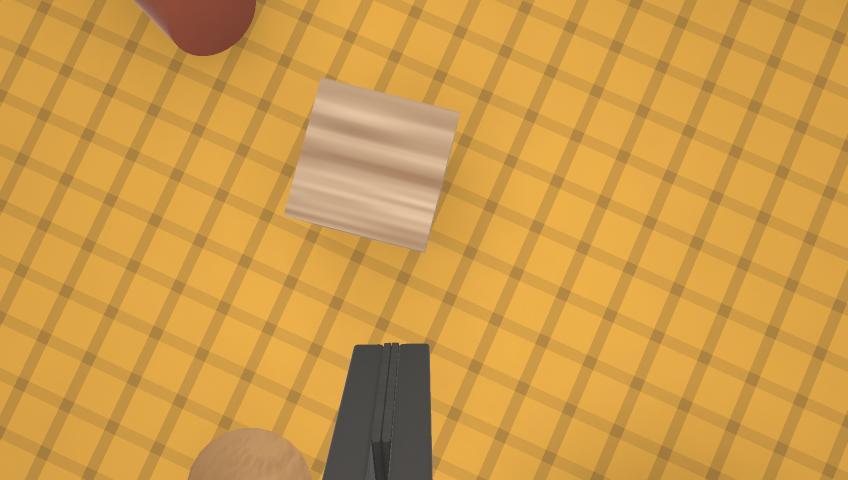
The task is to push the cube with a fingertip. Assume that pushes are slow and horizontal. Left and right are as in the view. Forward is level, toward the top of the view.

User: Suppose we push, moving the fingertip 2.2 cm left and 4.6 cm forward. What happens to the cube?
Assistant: It slides, and turns clockwise by about 25° (seen from above).
